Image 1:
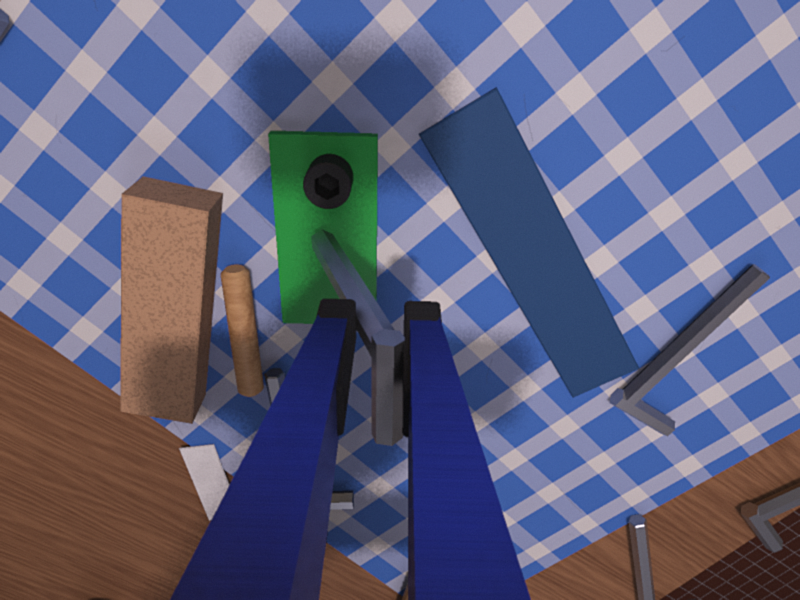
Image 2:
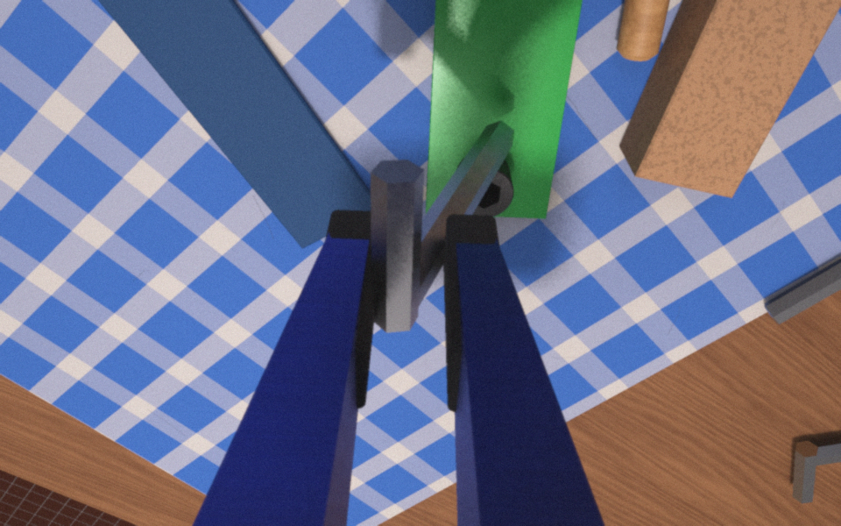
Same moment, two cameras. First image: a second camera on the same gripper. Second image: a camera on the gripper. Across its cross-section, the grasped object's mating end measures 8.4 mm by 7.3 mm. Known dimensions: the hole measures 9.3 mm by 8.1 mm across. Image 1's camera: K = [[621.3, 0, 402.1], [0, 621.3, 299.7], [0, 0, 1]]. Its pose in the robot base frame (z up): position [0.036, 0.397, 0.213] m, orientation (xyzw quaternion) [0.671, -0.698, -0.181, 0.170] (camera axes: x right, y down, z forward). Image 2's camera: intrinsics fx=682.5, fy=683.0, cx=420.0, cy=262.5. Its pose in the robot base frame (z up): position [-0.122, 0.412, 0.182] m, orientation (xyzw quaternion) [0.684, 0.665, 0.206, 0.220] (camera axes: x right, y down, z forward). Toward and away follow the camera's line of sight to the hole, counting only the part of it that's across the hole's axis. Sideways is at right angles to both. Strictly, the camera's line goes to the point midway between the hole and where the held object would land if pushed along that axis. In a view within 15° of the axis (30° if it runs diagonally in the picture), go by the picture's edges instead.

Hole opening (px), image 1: x=326, y=186
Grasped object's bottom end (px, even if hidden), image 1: x=322, y=240
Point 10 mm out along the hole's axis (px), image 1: x=323, y=197
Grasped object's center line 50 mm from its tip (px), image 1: x=361, y=307
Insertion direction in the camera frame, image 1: [0.01, -0.48, 0.88]
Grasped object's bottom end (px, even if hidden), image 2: x=500, y=134
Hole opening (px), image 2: x=485, y=194
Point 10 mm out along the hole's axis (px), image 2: x=487, y=212
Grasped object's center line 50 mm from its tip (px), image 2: x=438, y=232
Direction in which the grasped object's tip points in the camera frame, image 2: [0.34, -0.54, 0.77]
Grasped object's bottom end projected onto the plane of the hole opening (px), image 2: x=499, y=132
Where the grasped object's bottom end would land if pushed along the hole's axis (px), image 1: x=322, y=238

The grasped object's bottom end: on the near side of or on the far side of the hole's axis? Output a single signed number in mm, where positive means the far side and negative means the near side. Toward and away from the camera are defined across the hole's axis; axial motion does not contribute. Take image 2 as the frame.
-17.5

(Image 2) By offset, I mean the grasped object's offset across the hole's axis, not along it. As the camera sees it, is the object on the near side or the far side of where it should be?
the near side

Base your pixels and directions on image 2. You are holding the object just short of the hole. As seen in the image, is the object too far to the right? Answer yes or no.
Yes

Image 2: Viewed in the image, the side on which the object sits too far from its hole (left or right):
Right

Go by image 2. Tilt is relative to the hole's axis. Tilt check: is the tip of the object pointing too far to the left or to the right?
right

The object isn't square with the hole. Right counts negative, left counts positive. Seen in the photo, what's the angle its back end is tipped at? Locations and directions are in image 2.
19°

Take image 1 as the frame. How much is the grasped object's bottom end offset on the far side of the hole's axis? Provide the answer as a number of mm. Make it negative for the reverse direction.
18.2

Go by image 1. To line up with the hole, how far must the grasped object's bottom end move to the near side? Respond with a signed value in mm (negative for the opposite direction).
18.2

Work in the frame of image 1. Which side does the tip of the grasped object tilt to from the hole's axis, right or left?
Left

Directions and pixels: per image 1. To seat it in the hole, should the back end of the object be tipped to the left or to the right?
left

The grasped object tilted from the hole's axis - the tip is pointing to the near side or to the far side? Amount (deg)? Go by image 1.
Far side, 7°

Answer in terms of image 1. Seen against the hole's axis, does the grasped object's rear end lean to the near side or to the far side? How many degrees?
Near side, 7°
